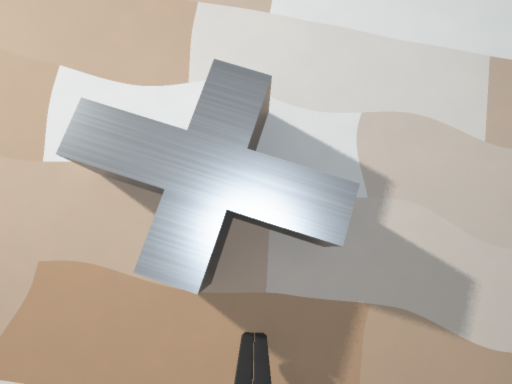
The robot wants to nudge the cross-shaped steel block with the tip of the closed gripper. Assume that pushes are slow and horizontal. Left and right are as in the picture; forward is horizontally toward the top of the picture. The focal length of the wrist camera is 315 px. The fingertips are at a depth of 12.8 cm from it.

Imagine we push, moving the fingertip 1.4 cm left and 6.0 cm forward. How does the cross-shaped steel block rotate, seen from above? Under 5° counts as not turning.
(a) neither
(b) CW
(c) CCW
a
